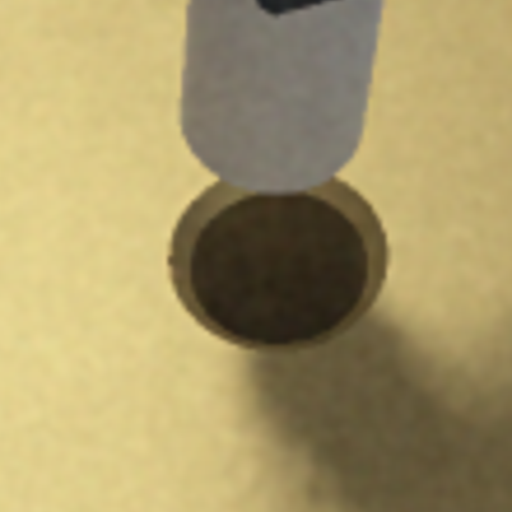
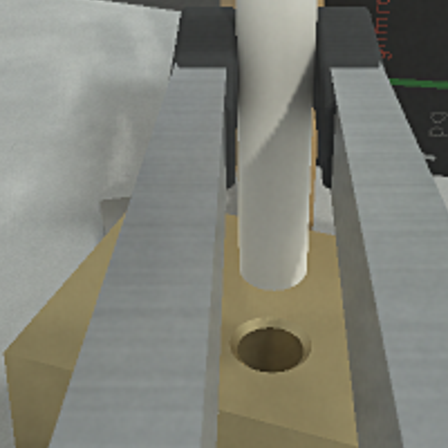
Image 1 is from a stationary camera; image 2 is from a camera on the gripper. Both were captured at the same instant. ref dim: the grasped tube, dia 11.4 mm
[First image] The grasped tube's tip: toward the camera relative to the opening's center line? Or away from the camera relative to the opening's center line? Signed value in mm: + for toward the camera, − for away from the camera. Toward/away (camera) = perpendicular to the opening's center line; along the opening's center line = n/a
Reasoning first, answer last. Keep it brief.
The first image: tip at [272, 116], opening at [278, 256]
The second image: tip at [273, 266], opening at [270, 343]
Let g be the gap along the axis, d the offset away from the first image's camera, and s the offset to the right in the first image
s ≈ 0.2 mm
In the first image it looks 8.6 mm out along the axis: 0.52 g + 0.85 d = 8.6
In the second image it looks 12.4 mm out along the axis: 0.76 g - 0.19 d - 0.62 s = 12.4
Solving: g = 16.5 mm, d = 0.0 mm
Answer: 0.0

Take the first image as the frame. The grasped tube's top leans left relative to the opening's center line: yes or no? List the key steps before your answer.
Tip at [272, 116]
10 mm back along its center line: [283, 18]
If it were straight, that would be at [265, 22]
The difference has a component of 17.5 px right
At about 17.04 px/mm, that's 17.5 / 17.04 = 1.0 mm
Its top leans asin(1.0 / 10) = 6° that way, so its tip points left
Answer: no
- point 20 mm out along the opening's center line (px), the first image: [267, 84]
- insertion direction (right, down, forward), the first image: [0.00, 0.52, 0.86]
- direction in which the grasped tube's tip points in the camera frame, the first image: [-0.10, 0.54, 0.84]
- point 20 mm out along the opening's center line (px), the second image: [273, 248]
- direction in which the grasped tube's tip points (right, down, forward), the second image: [0.00, 0.87, 0.49]
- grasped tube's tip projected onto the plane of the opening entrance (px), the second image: [270, 344]
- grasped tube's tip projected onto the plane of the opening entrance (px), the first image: [280, 255]

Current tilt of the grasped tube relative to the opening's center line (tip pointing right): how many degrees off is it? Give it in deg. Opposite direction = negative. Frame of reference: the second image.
1
